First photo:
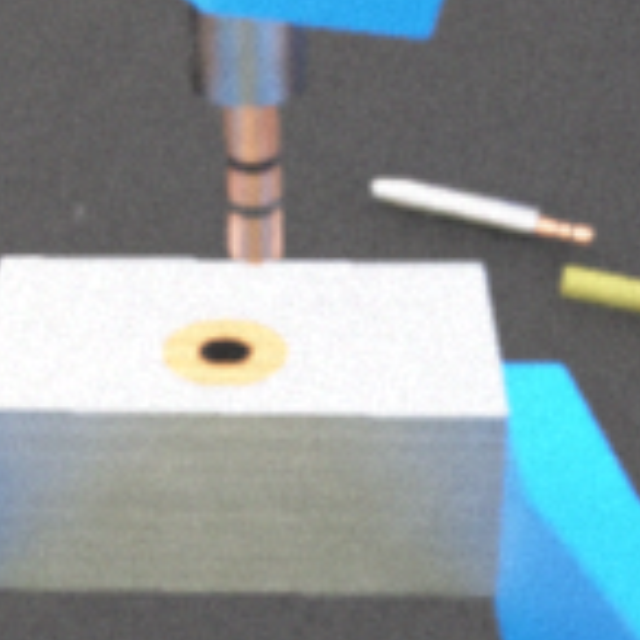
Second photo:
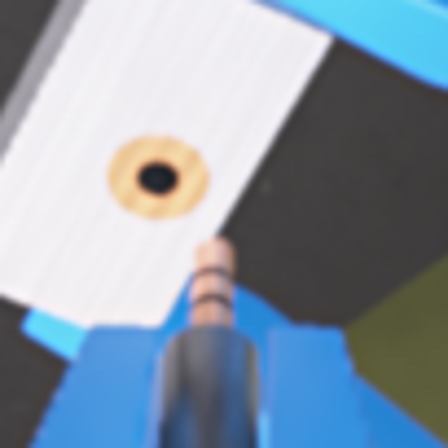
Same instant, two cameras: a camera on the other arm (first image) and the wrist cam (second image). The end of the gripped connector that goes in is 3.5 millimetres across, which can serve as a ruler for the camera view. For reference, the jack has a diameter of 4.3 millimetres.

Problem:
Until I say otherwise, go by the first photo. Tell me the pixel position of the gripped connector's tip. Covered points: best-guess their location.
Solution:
(256, 257)

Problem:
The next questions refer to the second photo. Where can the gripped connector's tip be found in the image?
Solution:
(213, 250)

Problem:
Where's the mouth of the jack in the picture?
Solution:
(158, 178)

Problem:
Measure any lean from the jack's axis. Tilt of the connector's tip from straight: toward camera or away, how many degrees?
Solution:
Toward, 2.6°

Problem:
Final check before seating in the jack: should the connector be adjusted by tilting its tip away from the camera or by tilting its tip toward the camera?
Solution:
It should be adjusted by tilting its tip 2.6° away from the camera.

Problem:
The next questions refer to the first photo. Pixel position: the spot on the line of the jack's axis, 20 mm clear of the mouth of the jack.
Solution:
(224, 110)

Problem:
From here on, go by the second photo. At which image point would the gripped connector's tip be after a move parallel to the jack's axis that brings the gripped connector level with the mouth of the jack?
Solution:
(217, 179)

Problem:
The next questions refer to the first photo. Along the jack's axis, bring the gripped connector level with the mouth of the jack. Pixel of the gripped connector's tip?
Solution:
(255, 389)

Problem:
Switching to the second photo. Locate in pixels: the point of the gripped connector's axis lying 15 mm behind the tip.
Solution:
(210, 369)

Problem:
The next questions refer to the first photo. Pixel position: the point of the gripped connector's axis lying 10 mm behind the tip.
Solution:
(252, 132)

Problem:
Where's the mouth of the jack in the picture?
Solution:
(225, 351)

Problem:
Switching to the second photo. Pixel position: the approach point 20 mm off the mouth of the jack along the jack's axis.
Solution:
(143, 315)

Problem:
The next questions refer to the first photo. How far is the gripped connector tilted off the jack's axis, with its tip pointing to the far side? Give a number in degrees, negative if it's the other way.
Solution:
2.1

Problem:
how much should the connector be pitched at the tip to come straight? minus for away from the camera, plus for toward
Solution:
+2.1°
